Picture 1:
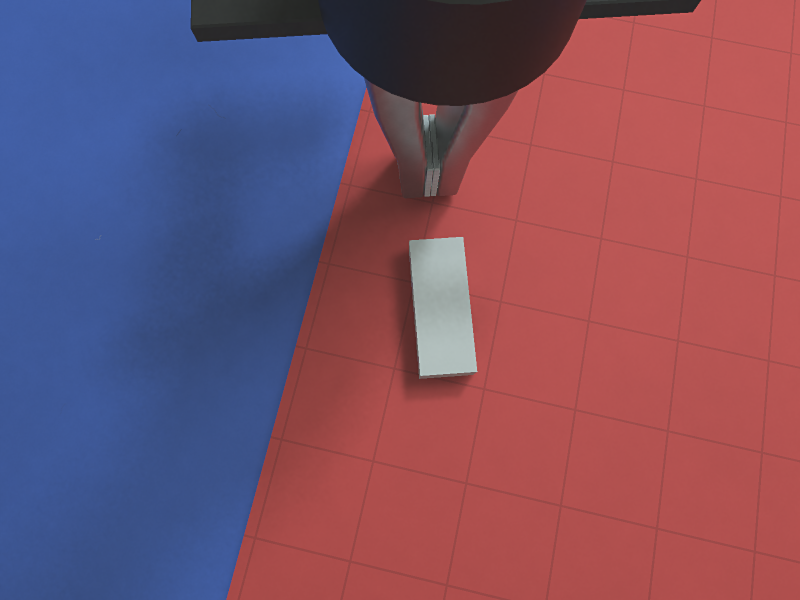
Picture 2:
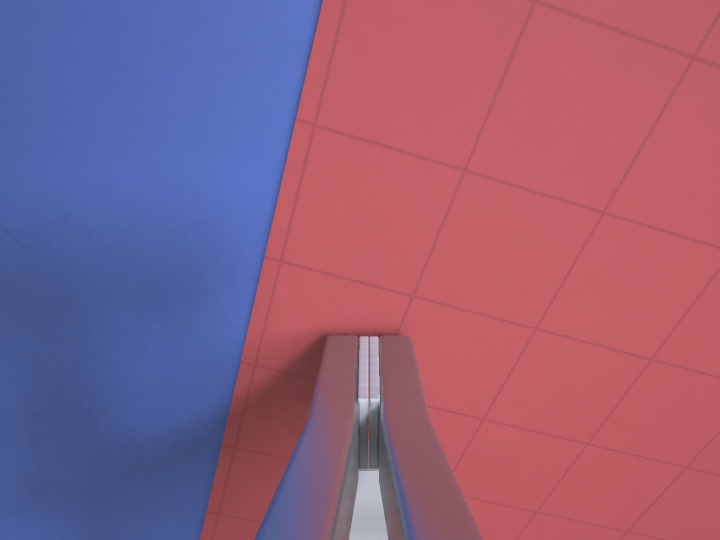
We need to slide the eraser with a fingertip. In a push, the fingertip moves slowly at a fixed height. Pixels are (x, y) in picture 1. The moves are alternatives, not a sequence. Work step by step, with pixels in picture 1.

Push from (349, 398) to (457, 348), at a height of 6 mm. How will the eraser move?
Center of mass: (441, 307)
Looking along the push, its line passes 17 mm right of the center of mass.
Pushing on the right turns it counterclockwise.
Answer: It slides, and turns counterclockwise by about 45° (seen from above).

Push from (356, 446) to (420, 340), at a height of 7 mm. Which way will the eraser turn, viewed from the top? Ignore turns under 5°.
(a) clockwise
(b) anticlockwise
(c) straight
Center of mass: (441, 307)
The line of the push goes through the center of mass.
The fingertip meets that side 54° from head-on, so it slides along it, and the force ends up right of the center of mass.
That turns it counterclockwise.
Answer: b

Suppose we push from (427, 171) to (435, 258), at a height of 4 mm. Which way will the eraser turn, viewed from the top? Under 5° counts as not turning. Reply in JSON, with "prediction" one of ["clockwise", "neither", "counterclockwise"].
Center of mass: (441, 307)
The line of the push goes through the center of mass.
That leaves almost no lever to turn it.
Answer: {"prediction": "neither"}

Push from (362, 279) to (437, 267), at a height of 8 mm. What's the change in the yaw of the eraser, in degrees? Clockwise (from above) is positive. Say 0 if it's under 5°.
Center of mass: (441, 307)
Looking along the push, its line passes 16 mm left of the center of mass.
Pushing on the left turns it clockwise.
Answer: 38

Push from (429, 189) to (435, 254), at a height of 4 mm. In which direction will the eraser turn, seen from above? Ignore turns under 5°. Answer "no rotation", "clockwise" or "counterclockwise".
Center of mass: (441, 307)
The line of the push goes through the center of mass.
That leaves almost no lever to turn it.
Answer: no rotation
